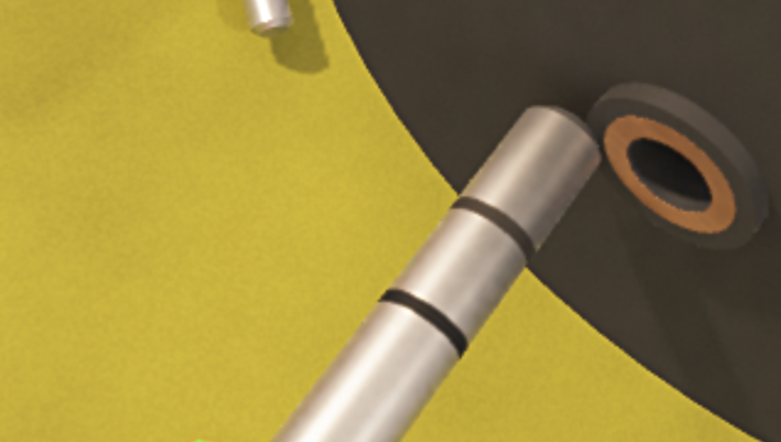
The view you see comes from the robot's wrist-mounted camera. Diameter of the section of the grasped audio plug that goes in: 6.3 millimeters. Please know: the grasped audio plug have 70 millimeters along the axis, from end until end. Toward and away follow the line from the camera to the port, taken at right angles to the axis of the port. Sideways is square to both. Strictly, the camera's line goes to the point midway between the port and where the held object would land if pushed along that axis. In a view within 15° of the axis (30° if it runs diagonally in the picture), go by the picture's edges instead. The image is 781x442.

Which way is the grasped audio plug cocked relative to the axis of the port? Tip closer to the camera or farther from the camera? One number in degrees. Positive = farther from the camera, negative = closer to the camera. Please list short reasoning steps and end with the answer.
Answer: Tip at [569, 128]
20 mm back along its center line: [392, 366]
If it were straight, that would be at [374, 346]
The difference has a component of 4.9 px farther from the camera
At about 5.29 px/mm, that's 4.9 / 5.29 = 0.9 mm
Its back end leans asin(0.9 / 20) = 3° that way, so its tip points closer to the camera
Answer: -3

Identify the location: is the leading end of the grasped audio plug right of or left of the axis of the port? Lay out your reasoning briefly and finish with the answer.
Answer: Tip at [569, 128], port at [669, 175]
Gap along the axis ≈ 0.4 mm
Pushed straight in, it lands at [572, 124]
Its miss has a component of 106.9 px left
Scale that way ≈ 14.4 px/mm
Offset = 106.9 / 14.4 = 7.4 mm
Answer: left

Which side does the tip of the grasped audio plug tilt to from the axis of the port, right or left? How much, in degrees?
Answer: 5° left

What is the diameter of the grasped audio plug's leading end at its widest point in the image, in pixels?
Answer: 63

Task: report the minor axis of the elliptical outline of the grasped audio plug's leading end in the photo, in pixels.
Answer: 27
